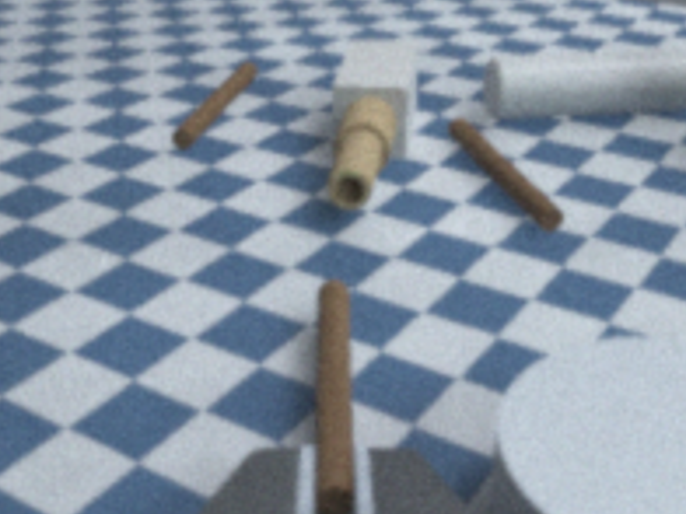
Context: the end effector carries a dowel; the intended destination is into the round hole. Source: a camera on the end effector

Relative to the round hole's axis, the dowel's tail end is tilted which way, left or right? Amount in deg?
right, 8 degrees
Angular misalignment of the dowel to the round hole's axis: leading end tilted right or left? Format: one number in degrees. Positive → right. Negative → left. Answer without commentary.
-8
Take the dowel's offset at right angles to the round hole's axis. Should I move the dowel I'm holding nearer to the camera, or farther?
I should move it nearer.
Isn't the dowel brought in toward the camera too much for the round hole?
No
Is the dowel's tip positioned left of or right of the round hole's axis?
right
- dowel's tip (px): (333, 293)
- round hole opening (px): (349, 190)
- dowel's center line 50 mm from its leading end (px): (334, 455)
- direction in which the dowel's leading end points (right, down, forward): [0.00, -0.56, 0.83]
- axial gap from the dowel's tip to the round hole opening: 42.0 mm
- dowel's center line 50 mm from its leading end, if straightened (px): (288, 454)
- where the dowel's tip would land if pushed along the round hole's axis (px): (358, 202)
